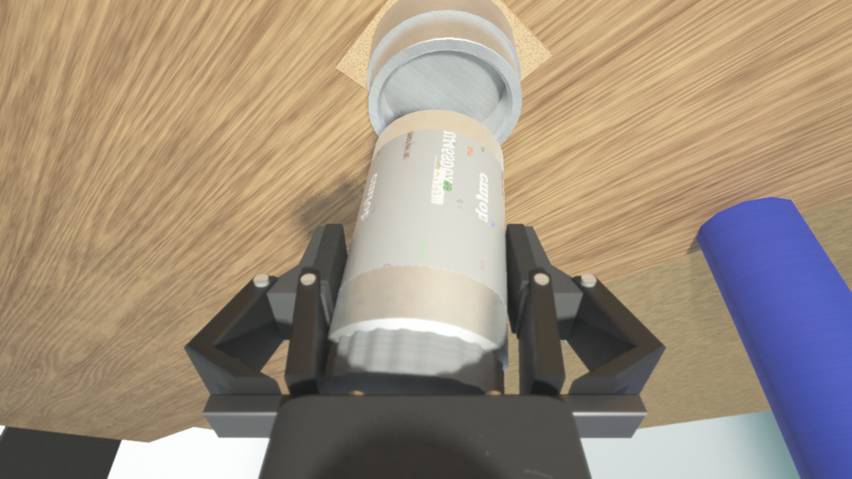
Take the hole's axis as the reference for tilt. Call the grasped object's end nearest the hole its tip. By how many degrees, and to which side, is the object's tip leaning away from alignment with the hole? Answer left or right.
5 degrees, right
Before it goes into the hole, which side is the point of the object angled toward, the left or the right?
It's angled toward the right.
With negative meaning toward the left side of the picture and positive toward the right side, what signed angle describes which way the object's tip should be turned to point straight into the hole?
-5°
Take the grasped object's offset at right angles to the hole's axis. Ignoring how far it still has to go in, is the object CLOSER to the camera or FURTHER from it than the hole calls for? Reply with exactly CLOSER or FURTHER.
CLOSER
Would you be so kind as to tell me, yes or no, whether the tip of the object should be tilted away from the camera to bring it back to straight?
No
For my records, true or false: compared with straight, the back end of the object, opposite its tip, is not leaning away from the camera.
True
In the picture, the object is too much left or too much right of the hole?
Too much left
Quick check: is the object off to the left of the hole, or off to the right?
It's off to the left.
